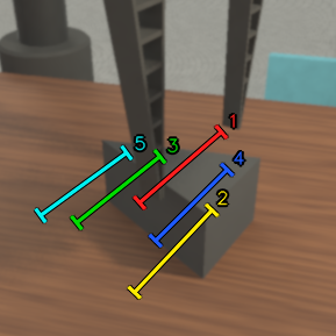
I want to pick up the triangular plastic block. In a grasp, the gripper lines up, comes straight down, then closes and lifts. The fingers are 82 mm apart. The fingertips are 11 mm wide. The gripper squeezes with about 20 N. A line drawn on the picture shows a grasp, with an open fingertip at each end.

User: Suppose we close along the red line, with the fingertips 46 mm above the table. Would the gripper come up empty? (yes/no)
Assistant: yes
